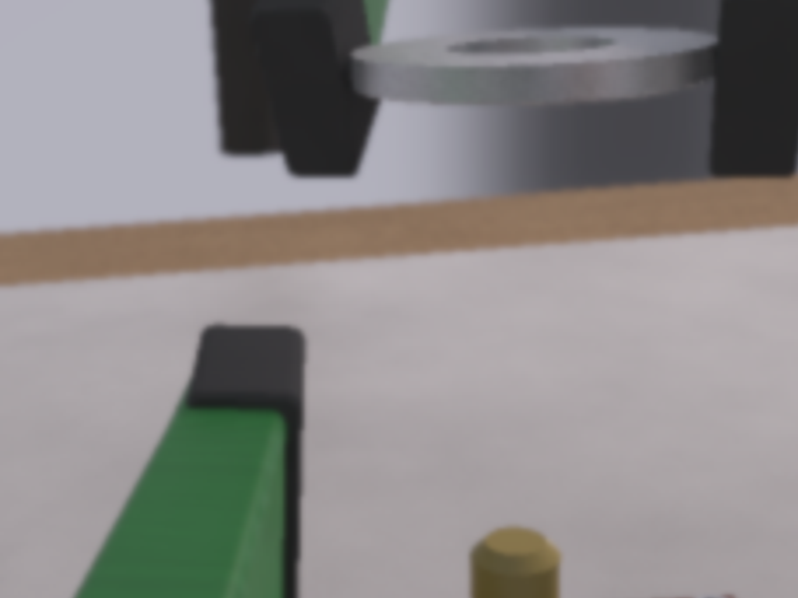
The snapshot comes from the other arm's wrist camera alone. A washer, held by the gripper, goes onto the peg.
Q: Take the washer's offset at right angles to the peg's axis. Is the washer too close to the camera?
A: No.
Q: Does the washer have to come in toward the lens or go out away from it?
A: in
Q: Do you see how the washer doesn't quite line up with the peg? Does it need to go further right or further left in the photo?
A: It needs to go further left.
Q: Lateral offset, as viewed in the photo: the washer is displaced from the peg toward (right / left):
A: Right
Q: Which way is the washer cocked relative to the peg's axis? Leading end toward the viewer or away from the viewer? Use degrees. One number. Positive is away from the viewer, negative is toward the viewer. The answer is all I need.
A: 0
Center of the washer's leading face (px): [529, 80]
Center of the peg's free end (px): [515, 540]
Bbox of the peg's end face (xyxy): [484, 526, 546, 554]
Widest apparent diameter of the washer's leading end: 362 px
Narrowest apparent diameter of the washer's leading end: 44 px
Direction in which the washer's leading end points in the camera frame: [0.05, 0.92, 0.38]
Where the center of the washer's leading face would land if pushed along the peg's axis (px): [523, 504]
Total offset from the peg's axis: 11 mm
